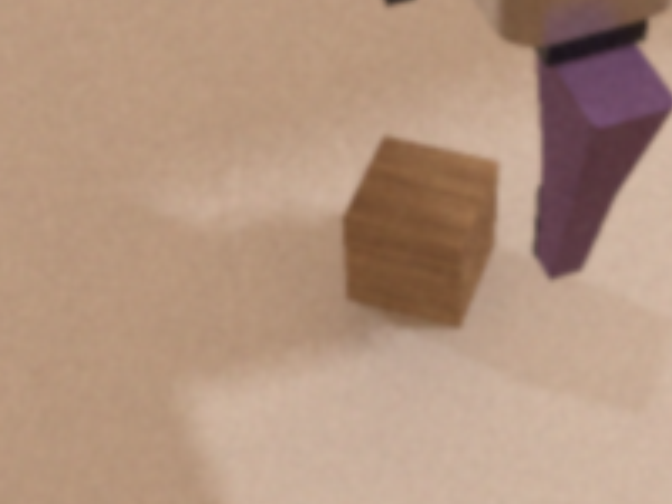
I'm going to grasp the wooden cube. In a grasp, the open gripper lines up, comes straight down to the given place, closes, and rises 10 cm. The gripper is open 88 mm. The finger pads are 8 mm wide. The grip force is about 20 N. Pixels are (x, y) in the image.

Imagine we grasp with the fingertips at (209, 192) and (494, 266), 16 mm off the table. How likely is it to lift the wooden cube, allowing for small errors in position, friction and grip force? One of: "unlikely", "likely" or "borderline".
likely
